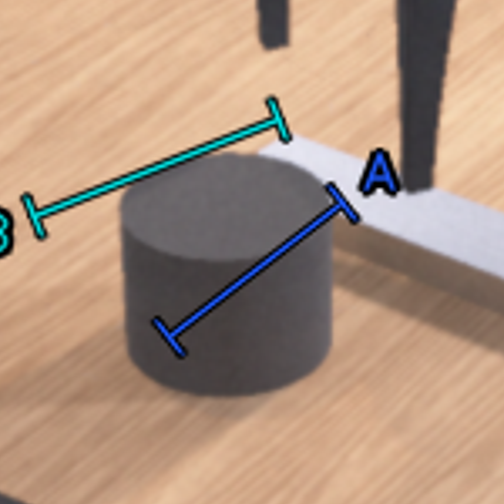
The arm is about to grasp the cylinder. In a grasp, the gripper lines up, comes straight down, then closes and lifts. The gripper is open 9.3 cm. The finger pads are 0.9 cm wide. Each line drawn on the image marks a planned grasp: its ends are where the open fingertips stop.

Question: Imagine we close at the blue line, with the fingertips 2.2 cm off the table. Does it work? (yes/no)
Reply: yes
